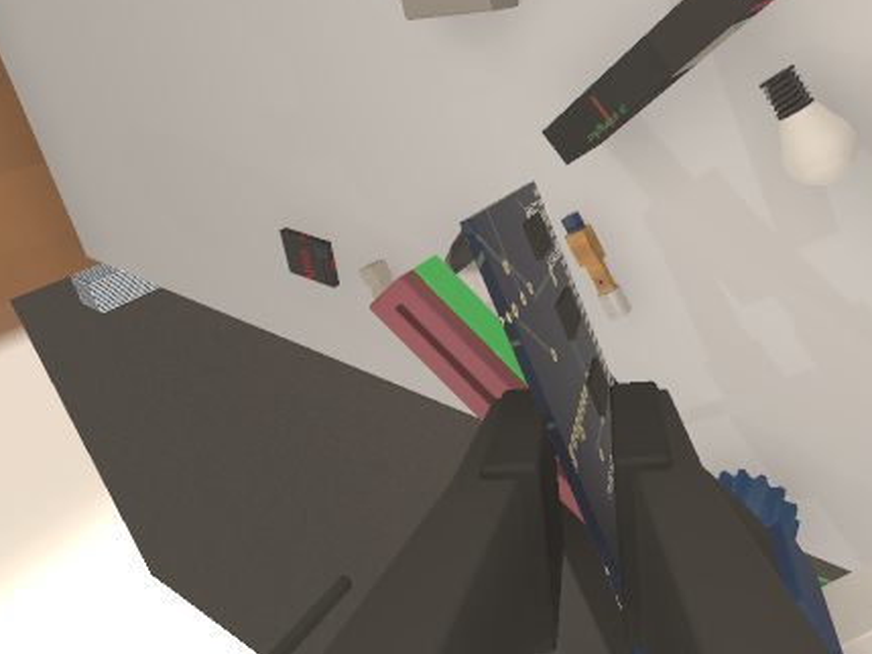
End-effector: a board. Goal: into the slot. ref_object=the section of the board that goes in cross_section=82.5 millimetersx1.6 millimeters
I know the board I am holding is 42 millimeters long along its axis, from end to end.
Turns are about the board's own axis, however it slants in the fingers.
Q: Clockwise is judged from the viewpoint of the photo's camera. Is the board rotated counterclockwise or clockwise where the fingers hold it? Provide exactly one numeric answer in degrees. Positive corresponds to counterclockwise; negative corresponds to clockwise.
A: 17

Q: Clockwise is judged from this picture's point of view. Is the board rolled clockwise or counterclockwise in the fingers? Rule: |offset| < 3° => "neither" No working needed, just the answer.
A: counterclockwise

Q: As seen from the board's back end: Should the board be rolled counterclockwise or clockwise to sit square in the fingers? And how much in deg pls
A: 17° clockwise
